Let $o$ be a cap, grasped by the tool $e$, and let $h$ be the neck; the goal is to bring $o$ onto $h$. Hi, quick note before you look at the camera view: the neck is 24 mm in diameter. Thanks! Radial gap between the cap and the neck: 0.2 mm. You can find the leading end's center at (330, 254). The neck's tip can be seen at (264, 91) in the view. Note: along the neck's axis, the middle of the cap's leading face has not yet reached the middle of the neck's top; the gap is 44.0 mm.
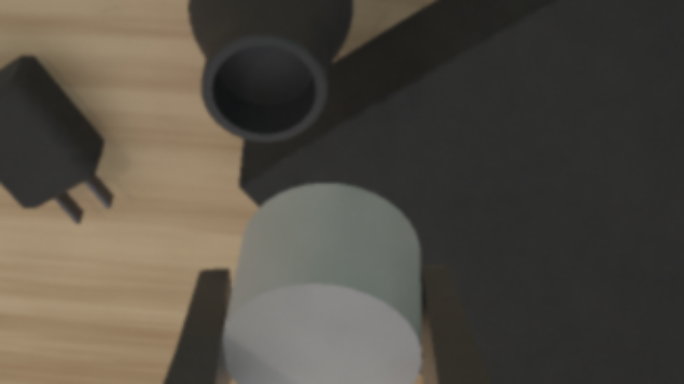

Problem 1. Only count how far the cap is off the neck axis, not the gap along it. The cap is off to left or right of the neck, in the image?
Right
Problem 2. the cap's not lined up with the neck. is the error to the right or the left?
to the right
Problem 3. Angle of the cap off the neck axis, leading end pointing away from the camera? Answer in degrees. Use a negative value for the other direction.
-1
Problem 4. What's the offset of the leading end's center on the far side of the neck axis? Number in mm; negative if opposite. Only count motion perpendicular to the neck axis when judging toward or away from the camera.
+3.0
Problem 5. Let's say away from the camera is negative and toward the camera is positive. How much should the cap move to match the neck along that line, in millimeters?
+3.0 mm
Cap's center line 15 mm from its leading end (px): (324, 324)
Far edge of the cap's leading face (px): (326, 316)
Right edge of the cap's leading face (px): (419, 261)
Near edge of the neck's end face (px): (263, 37)
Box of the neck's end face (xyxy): [203, 37, 324, 141]
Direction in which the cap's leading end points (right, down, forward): [0.11, -0.76, 0.64]
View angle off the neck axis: 30°
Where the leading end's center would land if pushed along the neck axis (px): (326, 106)
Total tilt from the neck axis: 5°
